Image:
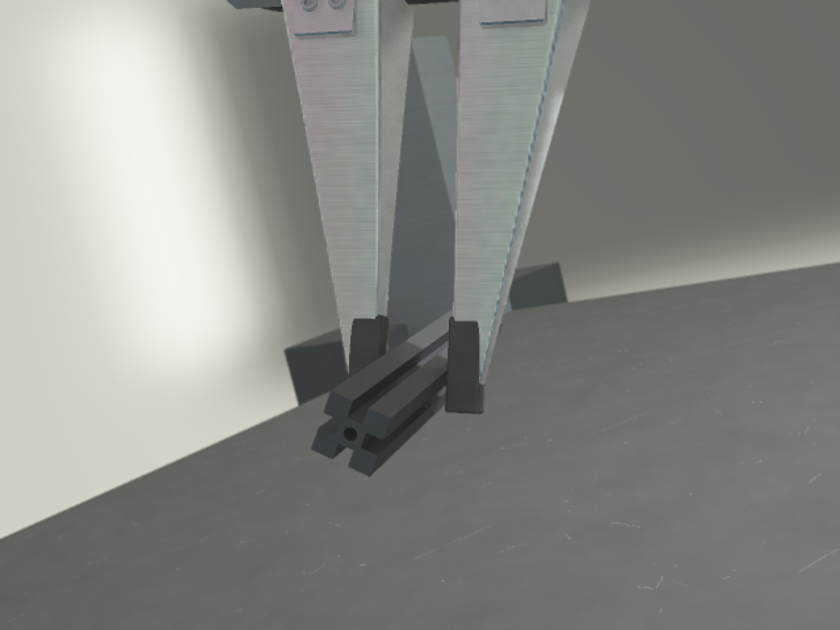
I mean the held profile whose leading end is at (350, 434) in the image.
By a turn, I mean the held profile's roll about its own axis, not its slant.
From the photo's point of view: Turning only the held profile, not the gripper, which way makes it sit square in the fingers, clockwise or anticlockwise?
anticlockwise

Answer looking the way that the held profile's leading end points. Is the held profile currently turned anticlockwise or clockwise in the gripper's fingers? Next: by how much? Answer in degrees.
anticlockwise, 22°
